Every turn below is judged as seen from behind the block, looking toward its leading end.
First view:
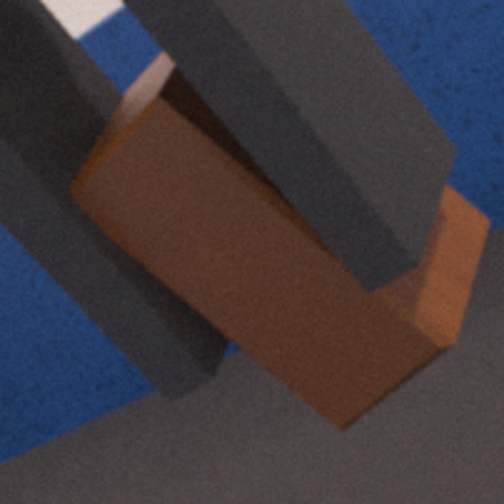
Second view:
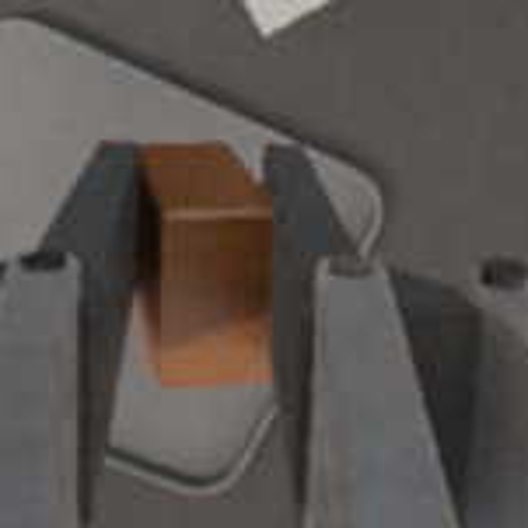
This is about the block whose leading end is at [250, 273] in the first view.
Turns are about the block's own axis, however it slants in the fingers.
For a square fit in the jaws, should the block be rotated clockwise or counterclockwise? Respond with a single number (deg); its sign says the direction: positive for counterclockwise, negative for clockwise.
11
